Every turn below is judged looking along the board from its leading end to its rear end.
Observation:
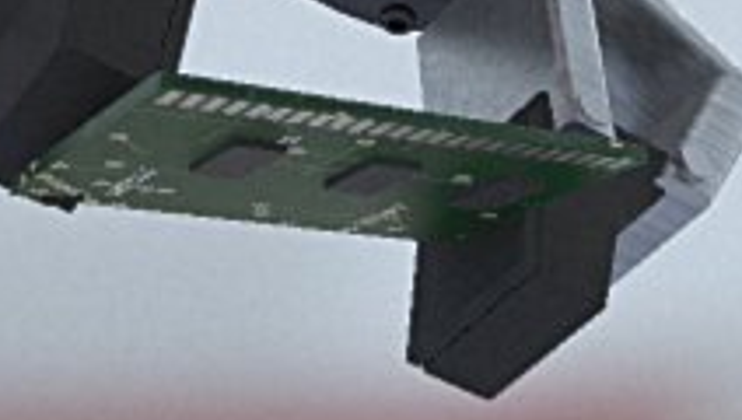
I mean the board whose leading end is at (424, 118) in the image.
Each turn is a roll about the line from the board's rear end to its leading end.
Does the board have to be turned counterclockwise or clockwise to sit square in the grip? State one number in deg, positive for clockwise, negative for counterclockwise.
+18
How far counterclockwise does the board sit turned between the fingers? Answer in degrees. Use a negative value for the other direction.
+18
